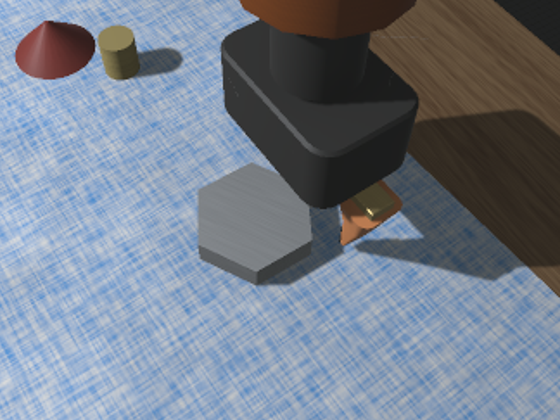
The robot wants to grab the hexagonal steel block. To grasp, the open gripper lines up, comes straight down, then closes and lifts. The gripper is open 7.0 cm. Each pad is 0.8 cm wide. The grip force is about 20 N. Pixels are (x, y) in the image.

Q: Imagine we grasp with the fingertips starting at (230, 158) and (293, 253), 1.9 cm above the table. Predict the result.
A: The fingers miss it, and close on air.
